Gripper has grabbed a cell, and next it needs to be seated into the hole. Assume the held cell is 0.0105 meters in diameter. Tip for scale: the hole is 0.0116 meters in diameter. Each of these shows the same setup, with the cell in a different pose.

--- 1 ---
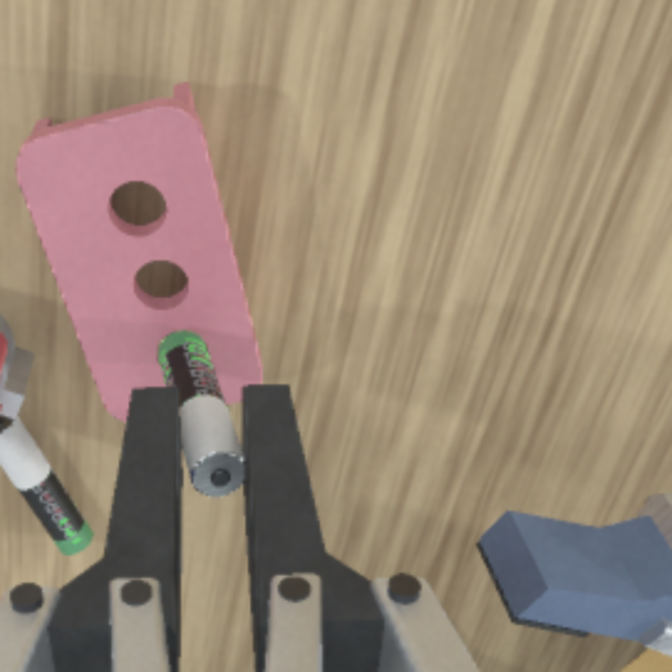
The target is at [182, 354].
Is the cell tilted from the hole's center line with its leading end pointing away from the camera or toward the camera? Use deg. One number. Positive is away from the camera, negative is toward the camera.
1
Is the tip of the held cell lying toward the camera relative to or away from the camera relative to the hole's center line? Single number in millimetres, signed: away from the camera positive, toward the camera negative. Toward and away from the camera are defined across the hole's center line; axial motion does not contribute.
-2.1
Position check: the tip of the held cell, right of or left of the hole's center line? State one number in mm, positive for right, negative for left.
-0.2
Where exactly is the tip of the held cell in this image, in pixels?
[181, 351]
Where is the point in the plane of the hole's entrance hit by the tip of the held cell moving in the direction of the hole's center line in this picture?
[181, 345]
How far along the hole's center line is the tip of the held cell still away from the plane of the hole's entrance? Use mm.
2.2 mm

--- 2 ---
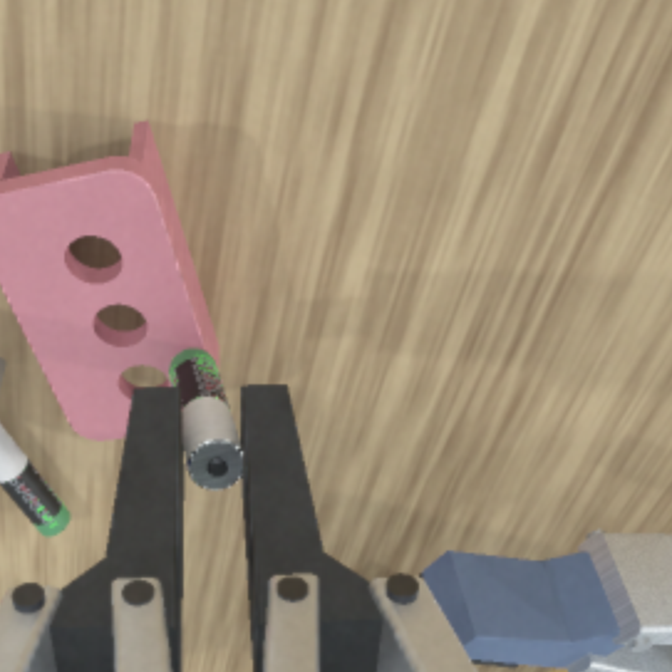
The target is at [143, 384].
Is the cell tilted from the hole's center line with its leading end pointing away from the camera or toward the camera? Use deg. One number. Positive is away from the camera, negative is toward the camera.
20
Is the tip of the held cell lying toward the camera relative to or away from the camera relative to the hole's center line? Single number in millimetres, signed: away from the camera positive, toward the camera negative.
-7.1
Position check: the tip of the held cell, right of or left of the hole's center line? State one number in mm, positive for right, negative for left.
10.5
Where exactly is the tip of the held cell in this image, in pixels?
[192, 370]
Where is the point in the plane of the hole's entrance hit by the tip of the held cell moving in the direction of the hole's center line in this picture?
[193, 364]
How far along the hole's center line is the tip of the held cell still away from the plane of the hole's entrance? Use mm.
1.8 mm

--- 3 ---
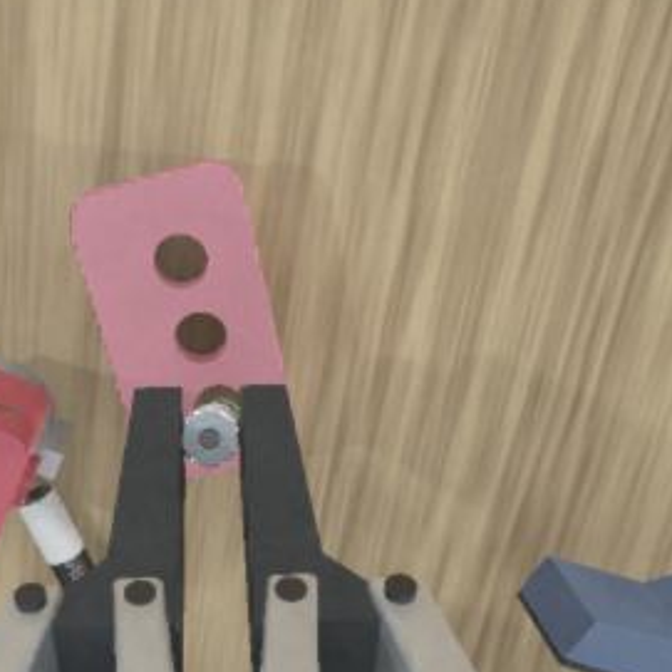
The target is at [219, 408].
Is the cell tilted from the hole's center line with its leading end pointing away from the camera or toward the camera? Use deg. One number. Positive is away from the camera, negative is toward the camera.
19
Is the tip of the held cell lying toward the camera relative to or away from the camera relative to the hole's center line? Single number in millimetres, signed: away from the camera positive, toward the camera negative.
1.5
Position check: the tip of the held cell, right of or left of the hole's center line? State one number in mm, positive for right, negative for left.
0.1
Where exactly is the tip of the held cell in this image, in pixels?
[219, 421]
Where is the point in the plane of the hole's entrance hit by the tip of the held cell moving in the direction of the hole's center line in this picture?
[219, 415]
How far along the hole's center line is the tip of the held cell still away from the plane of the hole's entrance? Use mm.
3.6 mm

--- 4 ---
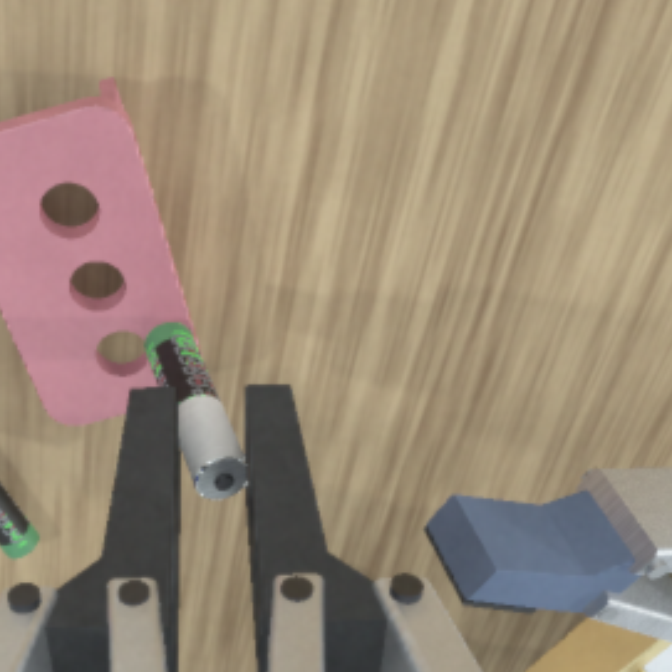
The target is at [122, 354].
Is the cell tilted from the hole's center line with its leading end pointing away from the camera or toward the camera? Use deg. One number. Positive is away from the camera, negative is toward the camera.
-3
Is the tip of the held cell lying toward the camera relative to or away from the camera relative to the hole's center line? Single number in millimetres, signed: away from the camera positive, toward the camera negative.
-3.1
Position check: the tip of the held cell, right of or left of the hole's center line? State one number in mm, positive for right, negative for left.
9.9
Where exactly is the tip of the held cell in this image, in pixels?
[168, 341]
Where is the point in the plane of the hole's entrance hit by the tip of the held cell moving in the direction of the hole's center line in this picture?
[167, 338]
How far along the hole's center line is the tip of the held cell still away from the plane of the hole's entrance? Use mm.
1.5 mm

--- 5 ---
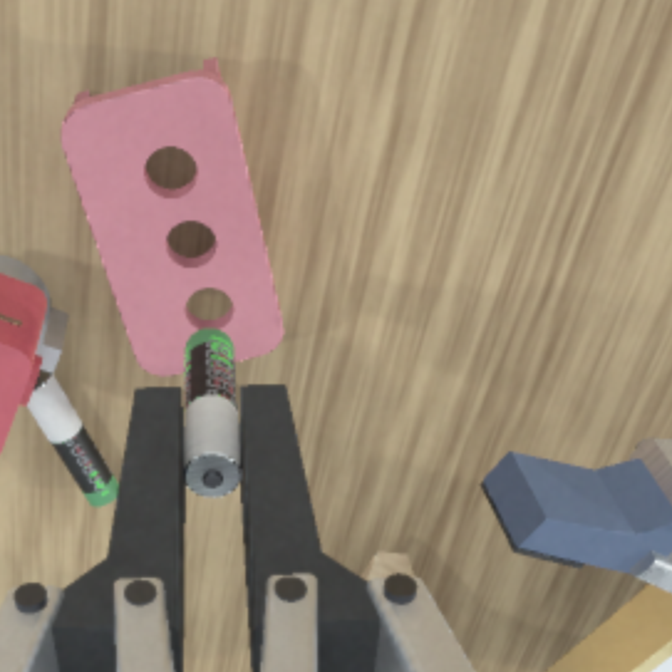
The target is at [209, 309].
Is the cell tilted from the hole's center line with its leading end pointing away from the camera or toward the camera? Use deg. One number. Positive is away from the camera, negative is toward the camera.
0
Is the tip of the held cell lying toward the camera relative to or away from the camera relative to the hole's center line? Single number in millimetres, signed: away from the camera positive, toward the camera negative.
-3.5
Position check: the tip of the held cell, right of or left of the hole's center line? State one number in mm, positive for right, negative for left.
-0.2
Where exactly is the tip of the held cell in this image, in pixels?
[209, 348]
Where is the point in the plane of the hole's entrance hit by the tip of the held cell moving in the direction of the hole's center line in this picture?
[208, 296]
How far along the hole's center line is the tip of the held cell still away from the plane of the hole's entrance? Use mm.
23.3 mm

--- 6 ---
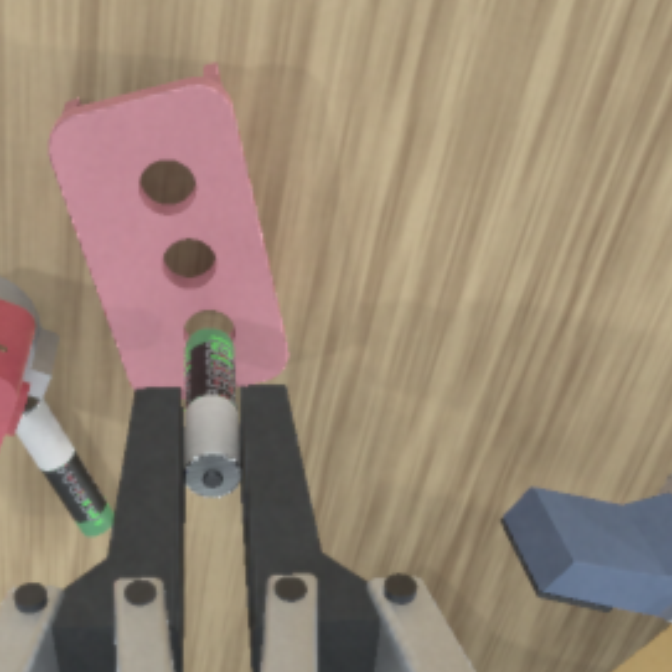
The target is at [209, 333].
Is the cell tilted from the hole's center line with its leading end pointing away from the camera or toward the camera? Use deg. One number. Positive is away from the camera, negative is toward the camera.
0
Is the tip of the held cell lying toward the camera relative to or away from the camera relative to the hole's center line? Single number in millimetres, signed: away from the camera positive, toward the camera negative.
0.0
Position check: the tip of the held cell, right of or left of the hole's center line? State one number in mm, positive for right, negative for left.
0.0
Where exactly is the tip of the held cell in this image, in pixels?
[209, 348]
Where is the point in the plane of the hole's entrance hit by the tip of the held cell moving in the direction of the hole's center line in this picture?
[209, 333]
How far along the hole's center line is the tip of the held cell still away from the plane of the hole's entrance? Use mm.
6.5 mm

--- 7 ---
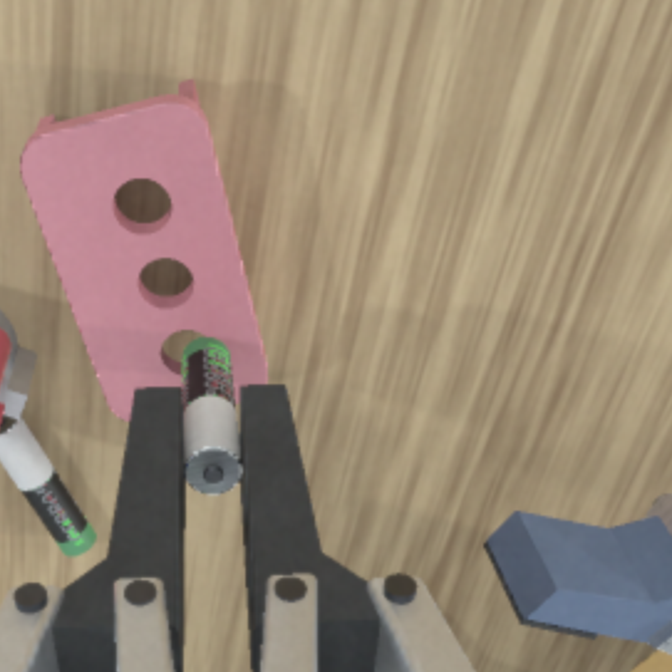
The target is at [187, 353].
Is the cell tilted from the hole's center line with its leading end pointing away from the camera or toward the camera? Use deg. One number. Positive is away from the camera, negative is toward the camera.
4
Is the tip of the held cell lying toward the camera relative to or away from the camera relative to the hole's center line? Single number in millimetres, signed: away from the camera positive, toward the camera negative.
0.9
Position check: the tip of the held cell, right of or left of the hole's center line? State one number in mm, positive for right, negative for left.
4.1
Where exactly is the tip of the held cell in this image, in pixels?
[206, 357]
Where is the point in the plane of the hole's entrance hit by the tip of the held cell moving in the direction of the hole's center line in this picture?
[206, 356]
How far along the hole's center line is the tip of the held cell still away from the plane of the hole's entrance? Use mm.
0.5 mm

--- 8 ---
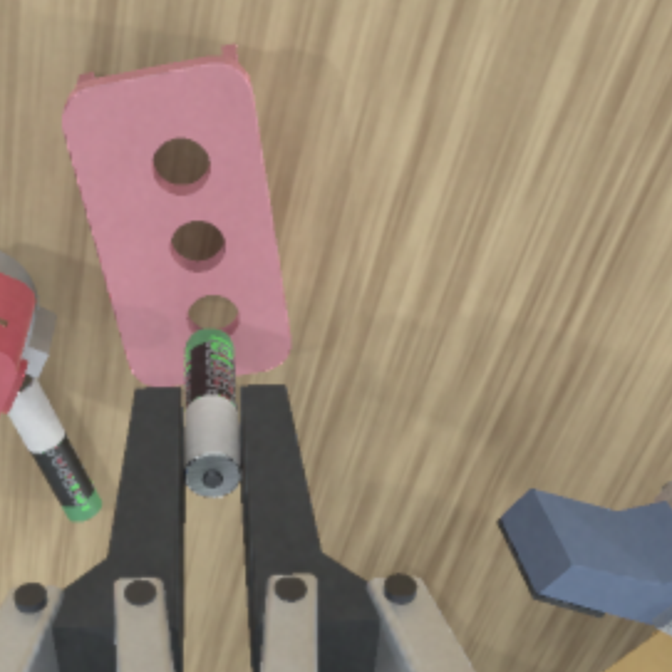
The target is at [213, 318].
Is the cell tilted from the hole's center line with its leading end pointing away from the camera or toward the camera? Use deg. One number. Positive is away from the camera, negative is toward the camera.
0
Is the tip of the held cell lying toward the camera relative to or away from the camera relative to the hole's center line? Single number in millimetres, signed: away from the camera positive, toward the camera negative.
4.1
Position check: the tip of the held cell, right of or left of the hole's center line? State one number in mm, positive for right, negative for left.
-1.0
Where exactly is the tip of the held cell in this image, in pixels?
[209, 348]
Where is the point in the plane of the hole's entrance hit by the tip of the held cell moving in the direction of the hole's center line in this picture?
[209, 335]
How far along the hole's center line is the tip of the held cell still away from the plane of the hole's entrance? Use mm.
5.7 mm
